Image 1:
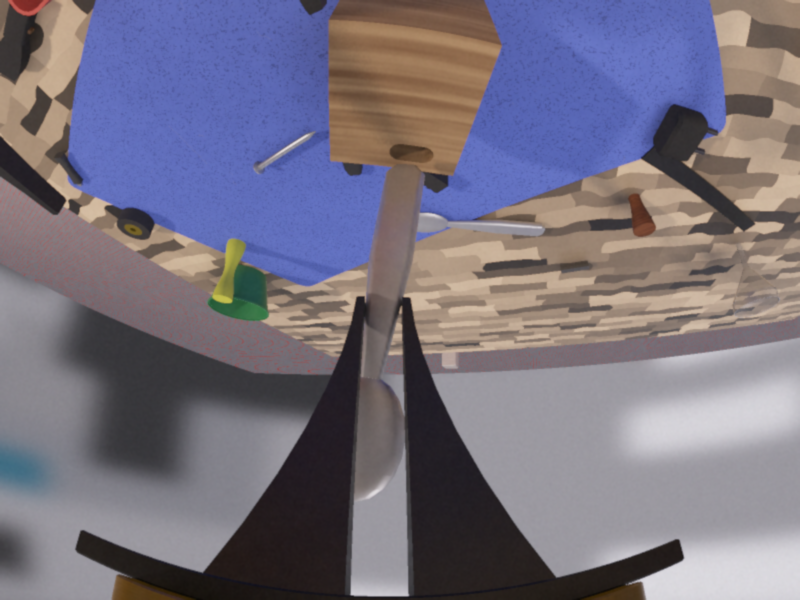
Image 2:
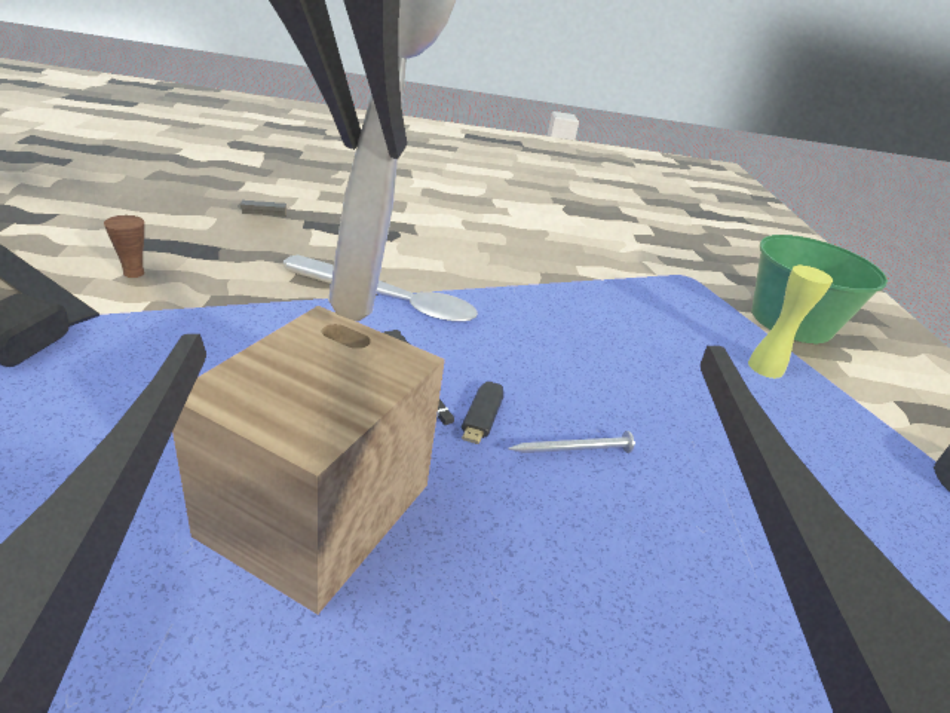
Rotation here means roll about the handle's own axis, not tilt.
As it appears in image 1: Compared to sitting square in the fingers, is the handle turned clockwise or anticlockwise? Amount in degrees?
anticlockwise, 9 deg
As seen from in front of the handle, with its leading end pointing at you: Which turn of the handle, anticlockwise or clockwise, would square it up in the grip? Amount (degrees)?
anticlockwise, 9 deg
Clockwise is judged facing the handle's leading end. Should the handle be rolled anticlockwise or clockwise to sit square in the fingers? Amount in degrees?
anticlockwise, 9 deg
